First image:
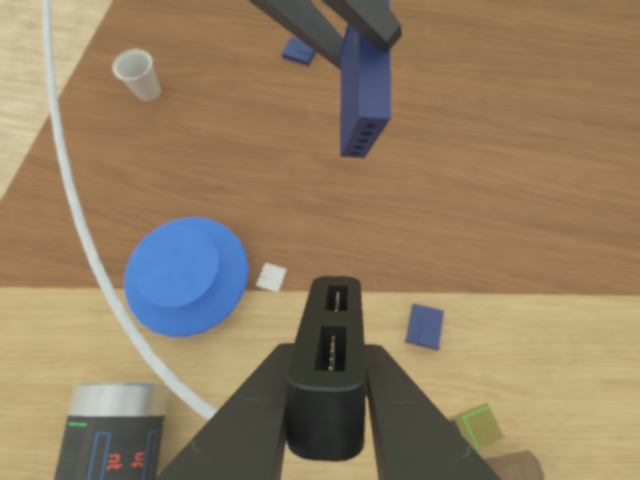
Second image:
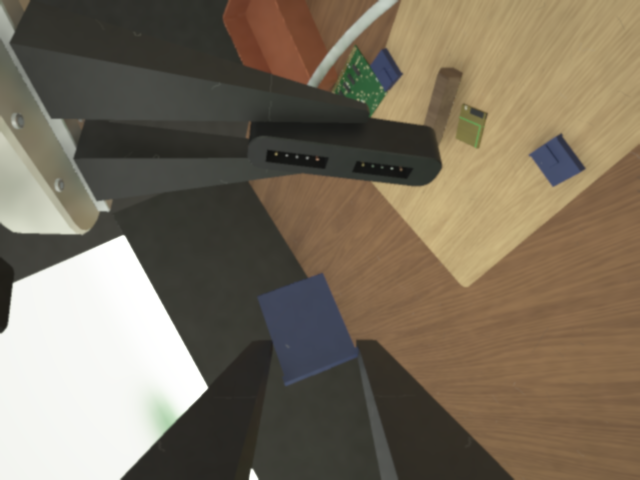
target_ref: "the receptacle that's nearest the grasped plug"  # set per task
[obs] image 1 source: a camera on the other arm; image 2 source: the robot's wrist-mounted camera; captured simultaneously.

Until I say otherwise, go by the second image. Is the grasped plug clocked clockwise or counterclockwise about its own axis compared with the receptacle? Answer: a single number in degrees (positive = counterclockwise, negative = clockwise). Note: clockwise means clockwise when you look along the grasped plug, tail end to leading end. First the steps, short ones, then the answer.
Across its leading end, its midline runs from [258, 299] to [322, 275]
Matched to the receptacle, that would run from [257, 296] to [321, 278]
So it's rolled about 11° counterclockwise
=> +11
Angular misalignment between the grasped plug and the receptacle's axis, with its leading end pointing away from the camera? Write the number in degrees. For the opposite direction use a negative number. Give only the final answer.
-2
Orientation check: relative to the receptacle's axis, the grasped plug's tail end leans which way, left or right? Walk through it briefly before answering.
Leading end at [290, 287]
20 mm back along its center line: [311, 340]
If it were straight, that would be at [289, 343]
The difference has a component of 21.6 px right
At about 3.04 px/mm, that's 21.6 / 3.04 = 7.1 mm
Its tail end leans asin(7.1 / 20) = 21° that way, so its leading end points left
=> Right
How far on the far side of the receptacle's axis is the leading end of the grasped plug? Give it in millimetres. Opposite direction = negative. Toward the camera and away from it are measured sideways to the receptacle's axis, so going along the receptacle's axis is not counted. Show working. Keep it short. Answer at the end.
The second image: leading end at [290, 287], receptacle at [297, 159]
The first image: leading end at [362, 140], receptacle at [332, 346]
Let g be the gap along the axis, d the offset away from the second image's camera, and s the offset to the right in the second image
s ≈ -1.5 mm
In the second image it looks 44.1 mm out along the axis: 0.76 g + 0.66 d = 44.1
In the first image it looks 6.7 mm across the axis (right is positive): 1.0 d - 0.09 s = 6.7
Solving: g = 52.3 mm, d = 6.6 mm
=> +6.6
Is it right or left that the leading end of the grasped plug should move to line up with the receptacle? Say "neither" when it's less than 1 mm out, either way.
Right
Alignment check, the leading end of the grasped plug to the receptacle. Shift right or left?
Right
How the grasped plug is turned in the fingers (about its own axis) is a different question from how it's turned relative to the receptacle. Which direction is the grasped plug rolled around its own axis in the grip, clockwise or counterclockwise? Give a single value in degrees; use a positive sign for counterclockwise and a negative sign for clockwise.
-1
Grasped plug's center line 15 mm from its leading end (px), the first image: [362, 80]
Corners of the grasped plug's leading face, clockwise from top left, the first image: [359, 117], [391, 119], [365, 158], [339, 157]
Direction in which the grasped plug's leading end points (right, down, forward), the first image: [-0.01, 0.99, -0.14]
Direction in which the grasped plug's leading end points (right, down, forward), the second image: [-0.37, -0.83, 0.41]
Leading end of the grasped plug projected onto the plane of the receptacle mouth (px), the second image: [293, 170]
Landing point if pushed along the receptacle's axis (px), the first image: [357, 348]
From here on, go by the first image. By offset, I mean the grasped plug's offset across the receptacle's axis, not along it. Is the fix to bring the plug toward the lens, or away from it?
Away from the lens, 0.7 mm.
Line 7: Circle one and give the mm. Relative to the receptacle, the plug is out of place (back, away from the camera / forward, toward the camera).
Forward, toward the camera, 0.7 mm
